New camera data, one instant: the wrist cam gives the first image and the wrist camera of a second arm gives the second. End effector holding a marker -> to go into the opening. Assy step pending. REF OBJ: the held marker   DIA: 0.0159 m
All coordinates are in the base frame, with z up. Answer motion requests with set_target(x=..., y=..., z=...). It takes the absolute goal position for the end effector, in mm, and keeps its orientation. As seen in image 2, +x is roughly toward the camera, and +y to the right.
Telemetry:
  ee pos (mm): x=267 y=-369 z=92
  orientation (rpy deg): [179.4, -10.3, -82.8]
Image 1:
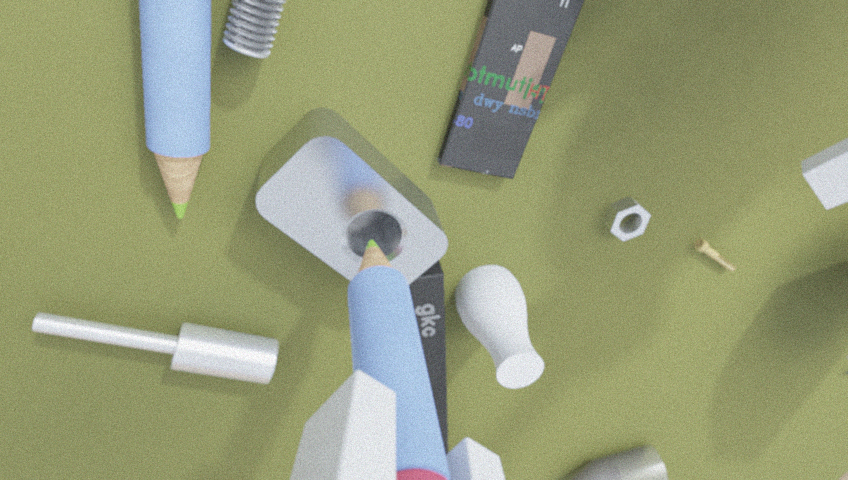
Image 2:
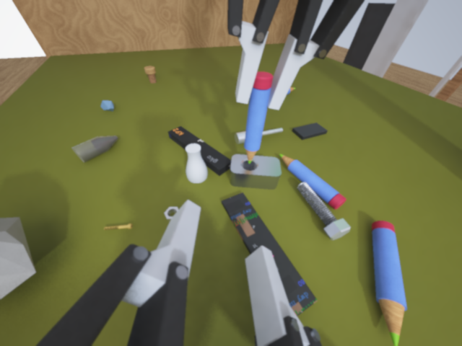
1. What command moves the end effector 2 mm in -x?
set_target(x=265, y=-369, z=92)
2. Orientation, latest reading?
[179.4, -10.3, -82.8]
